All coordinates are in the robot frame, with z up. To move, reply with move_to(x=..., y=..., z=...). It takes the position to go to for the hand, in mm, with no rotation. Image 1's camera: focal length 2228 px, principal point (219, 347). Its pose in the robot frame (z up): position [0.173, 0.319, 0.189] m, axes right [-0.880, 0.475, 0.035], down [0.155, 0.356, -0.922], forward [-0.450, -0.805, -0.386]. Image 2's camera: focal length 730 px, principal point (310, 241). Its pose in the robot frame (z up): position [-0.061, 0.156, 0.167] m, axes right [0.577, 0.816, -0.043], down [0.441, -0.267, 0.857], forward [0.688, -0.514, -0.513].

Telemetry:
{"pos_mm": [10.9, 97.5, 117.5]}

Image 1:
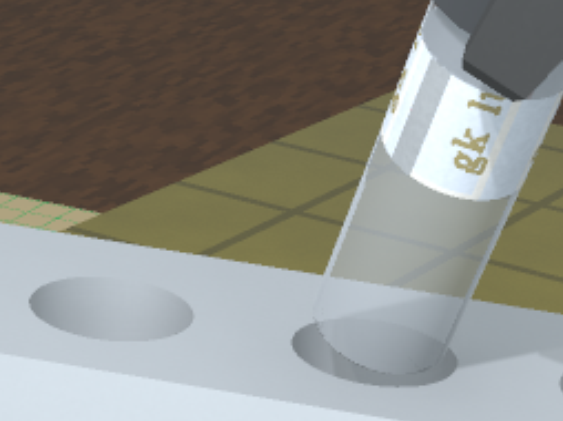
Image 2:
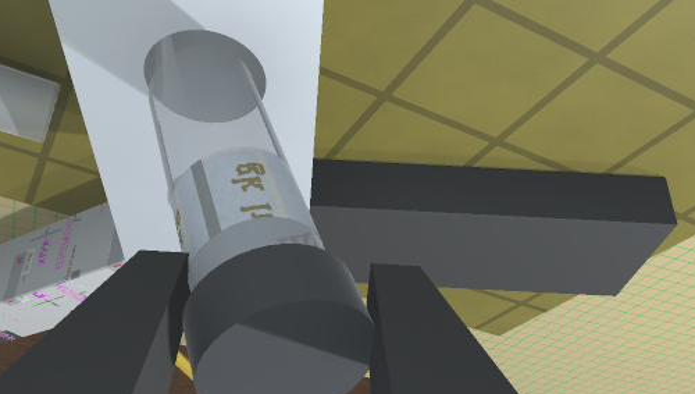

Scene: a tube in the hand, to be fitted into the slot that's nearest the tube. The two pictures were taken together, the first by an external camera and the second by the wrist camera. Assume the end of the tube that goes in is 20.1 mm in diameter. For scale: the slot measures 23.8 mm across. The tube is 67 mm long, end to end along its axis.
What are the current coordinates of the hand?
[10.9, 97.5, 117.5]

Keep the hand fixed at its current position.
move_to(x=10.9, y=97.5, z=117.5)

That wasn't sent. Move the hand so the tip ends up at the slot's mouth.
move_to(x=11.4, y=97.6, z=114.1)
